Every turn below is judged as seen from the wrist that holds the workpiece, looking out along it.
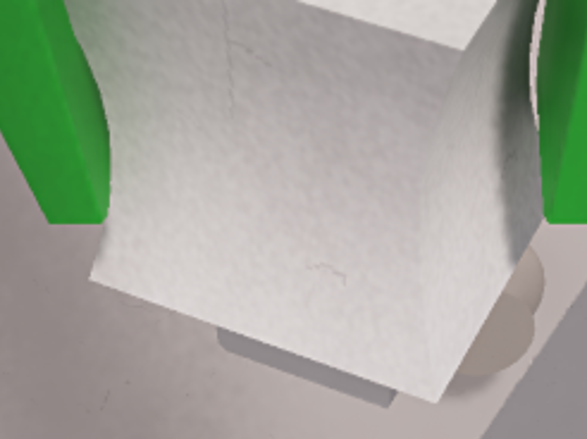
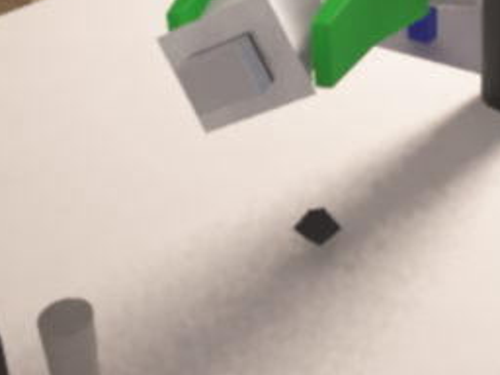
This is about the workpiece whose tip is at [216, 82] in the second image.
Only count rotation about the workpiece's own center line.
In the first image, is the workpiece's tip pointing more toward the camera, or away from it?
Away
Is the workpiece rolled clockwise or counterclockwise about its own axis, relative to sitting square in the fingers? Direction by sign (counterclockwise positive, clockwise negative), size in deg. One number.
-25
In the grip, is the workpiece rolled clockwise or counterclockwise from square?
Clockwise
